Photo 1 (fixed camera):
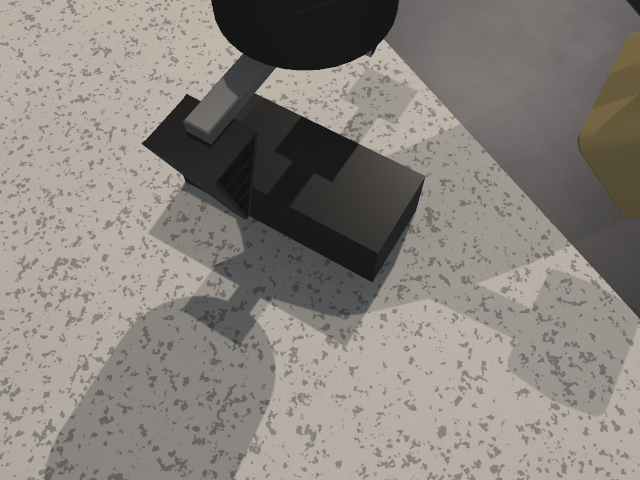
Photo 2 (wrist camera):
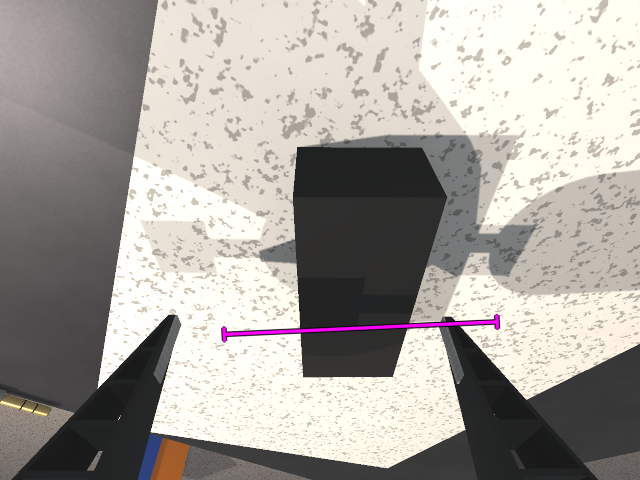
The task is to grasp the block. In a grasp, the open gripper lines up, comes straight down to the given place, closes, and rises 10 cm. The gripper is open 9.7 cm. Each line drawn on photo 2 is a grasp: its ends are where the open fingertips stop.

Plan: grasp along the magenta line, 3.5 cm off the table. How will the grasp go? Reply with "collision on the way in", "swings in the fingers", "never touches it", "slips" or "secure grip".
never touches it
